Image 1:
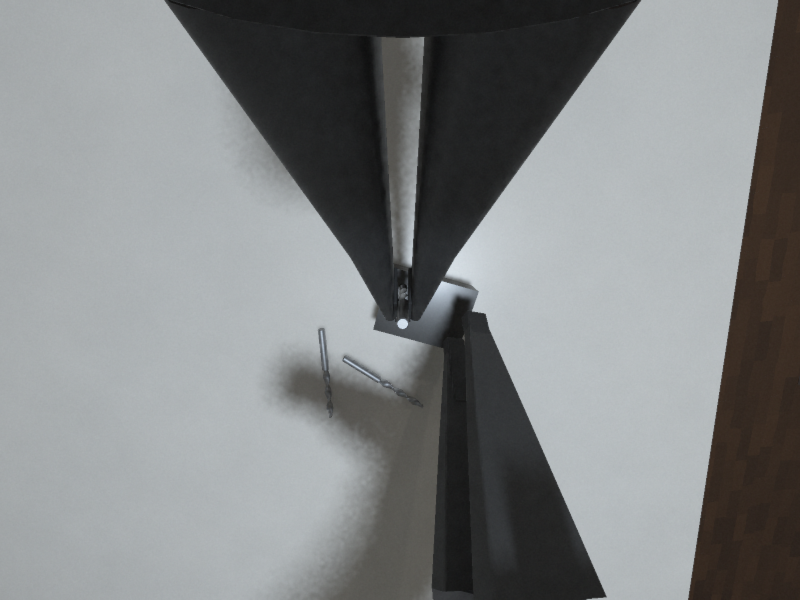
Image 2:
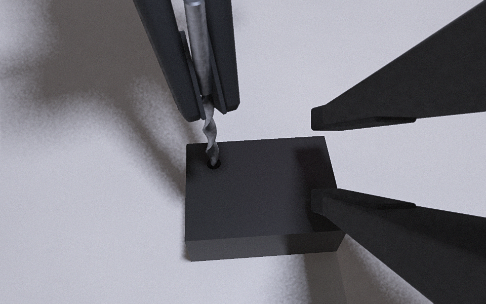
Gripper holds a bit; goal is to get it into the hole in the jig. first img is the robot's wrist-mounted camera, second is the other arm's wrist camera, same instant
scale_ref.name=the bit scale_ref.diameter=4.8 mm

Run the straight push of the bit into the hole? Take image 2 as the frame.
Yes. It's lined up and straight, so push it straight in.
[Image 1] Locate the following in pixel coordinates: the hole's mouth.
(402, 287)
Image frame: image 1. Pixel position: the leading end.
(402, 288)
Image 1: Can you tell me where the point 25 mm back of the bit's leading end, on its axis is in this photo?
(402, 298)
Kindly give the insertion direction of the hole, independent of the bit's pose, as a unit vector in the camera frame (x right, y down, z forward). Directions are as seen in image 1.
[0.00, -0.24, 0.97]
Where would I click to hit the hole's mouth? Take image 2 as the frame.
(213, 163)
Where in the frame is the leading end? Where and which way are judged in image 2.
(213, 160)
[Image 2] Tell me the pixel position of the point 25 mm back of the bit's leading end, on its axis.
(207, 116)
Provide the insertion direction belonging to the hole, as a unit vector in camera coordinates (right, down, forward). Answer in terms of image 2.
[0.00, 0.58, 0.81]
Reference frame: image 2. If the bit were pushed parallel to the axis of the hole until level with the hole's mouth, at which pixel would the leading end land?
(213, 163)
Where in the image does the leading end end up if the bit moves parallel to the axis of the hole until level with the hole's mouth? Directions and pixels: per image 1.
(402, 287)
